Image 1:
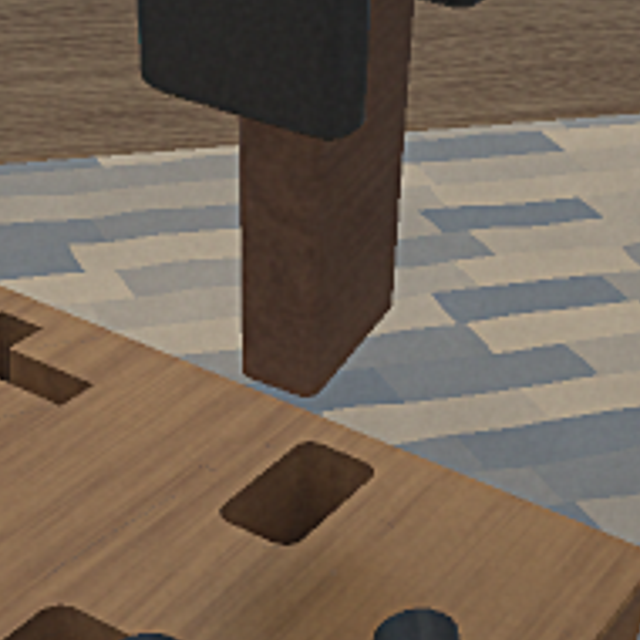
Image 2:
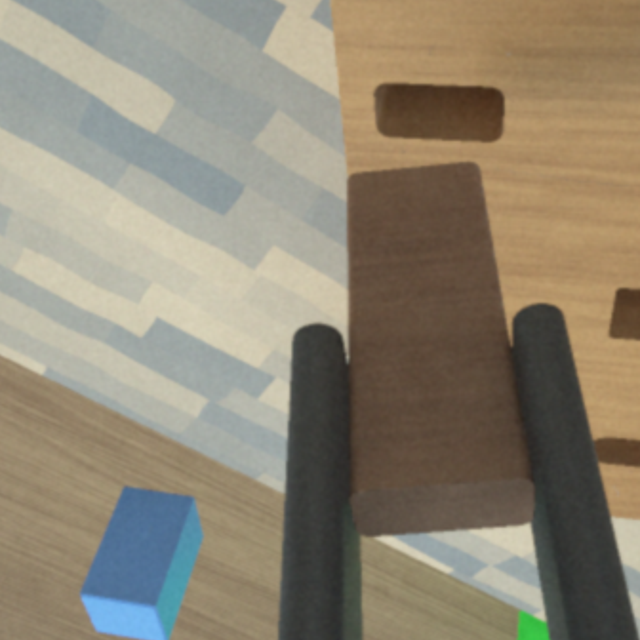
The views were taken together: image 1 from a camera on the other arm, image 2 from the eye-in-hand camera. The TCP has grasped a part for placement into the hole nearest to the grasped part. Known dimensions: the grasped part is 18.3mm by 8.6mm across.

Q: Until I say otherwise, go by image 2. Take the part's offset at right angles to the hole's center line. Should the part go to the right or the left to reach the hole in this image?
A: The right
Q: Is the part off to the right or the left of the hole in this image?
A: The left
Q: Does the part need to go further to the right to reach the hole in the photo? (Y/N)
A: Y
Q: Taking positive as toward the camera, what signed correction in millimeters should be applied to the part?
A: +0.9 mm
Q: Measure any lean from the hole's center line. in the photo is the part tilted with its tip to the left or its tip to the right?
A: left
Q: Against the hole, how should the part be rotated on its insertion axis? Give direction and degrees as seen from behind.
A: Clockwise 2.5°
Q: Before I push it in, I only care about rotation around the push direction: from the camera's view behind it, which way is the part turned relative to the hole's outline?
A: Counterclockwise
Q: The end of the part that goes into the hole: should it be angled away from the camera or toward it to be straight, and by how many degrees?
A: Toward the camera, 2.3°
